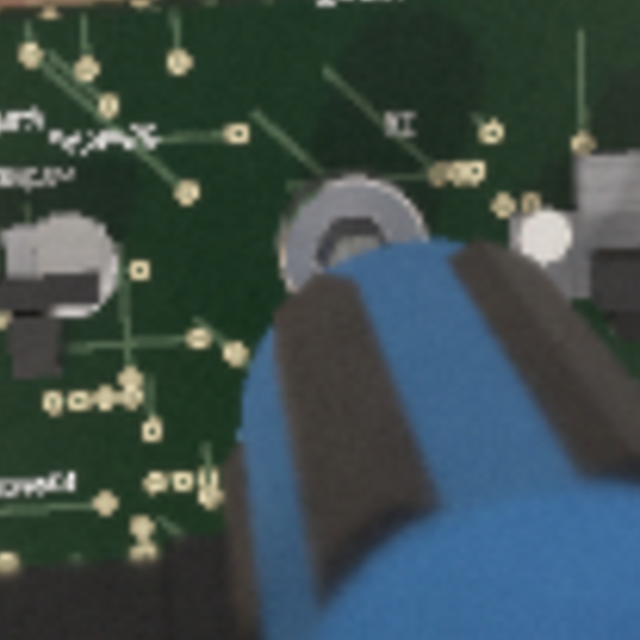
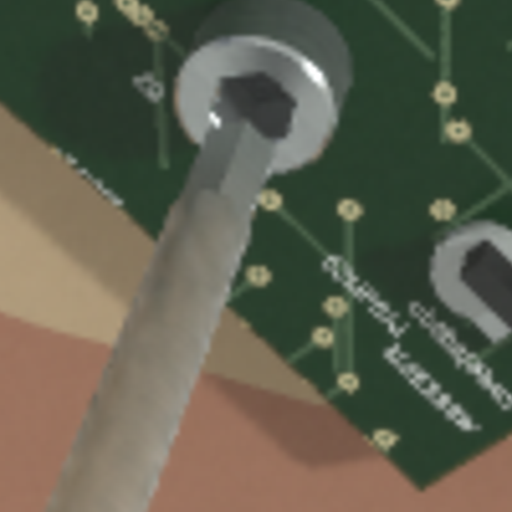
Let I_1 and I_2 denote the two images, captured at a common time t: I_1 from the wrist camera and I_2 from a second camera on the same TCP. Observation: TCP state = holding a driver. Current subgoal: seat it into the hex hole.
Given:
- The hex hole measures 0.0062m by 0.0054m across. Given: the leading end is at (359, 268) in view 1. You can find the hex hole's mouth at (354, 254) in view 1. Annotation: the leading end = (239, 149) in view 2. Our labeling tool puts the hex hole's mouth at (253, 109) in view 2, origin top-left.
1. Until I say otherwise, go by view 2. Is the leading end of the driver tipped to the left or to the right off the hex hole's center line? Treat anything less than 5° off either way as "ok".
ok

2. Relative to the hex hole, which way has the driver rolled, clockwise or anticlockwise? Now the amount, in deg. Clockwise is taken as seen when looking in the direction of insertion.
0°
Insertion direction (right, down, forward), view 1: [-0.01, -0.35, 0.94]
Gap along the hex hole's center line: 6 mm
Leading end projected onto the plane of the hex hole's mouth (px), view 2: (256, 107)
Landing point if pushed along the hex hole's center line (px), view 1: (354, 257)

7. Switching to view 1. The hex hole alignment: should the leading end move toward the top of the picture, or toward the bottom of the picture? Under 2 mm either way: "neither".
neither
